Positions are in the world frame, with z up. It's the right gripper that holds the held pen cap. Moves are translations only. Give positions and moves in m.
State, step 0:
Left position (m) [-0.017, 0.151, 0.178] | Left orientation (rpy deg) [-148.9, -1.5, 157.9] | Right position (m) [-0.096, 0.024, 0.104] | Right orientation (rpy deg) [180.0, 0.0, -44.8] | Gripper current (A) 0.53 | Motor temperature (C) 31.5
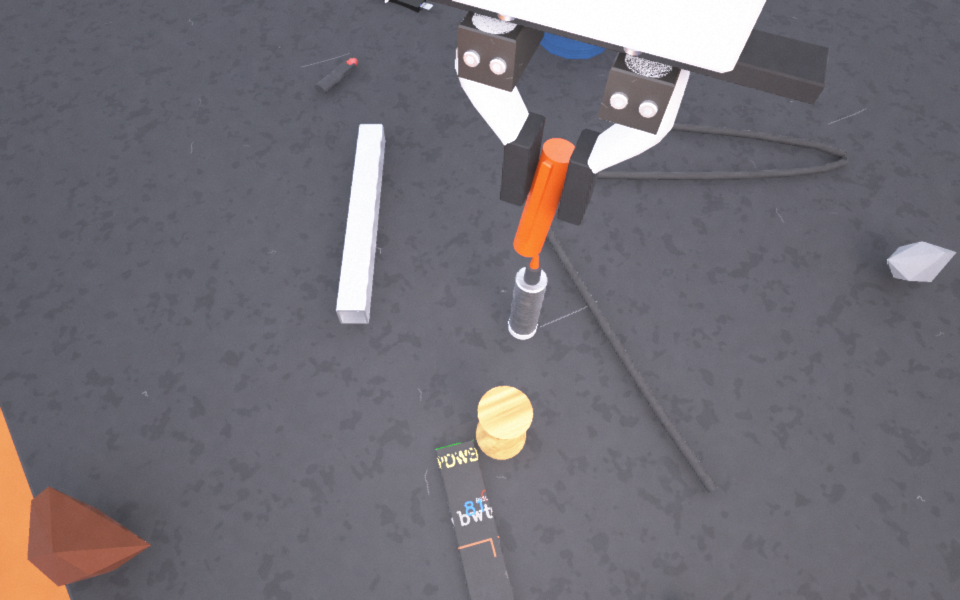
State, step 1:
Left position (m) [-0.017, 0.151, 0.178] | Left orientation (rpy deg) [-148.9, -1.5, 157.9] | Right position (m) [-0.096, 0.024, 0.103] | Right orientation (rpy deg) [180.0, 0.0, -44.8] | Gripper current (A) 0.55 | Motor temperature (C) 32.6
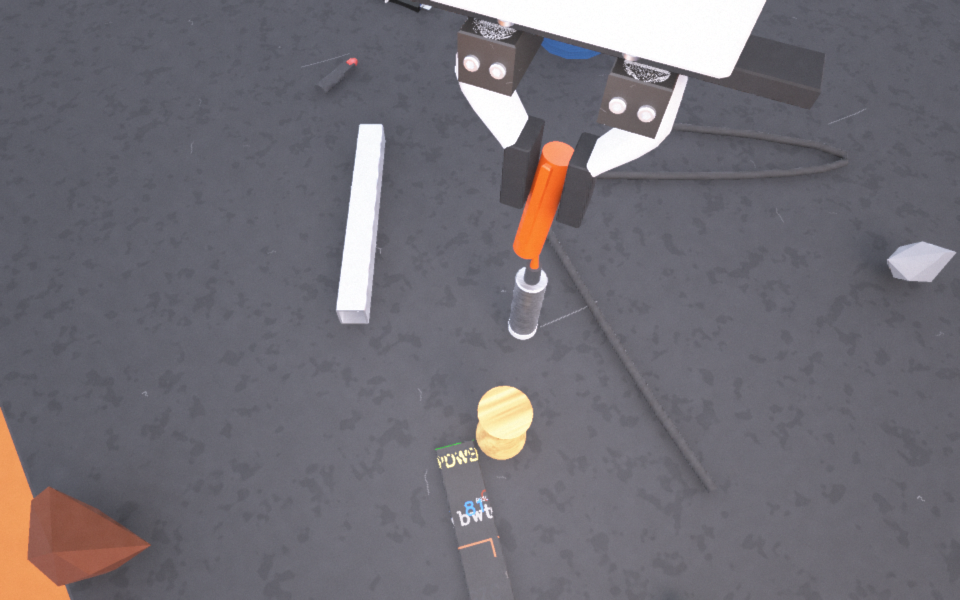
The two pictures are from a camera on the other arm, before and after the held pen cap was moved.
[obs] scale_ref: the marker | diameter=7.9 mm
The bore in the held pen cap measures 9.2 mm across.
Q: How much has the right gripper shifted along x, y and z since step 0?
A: [0.000, 0.000, -0.001]

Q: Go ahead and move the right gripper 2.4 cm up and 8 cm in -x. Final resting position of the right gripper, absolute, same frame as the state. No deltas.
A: [-0.176, 0.024, 0.127]

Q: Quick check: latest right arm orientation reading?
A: [180.0, 0.0, -44.8]
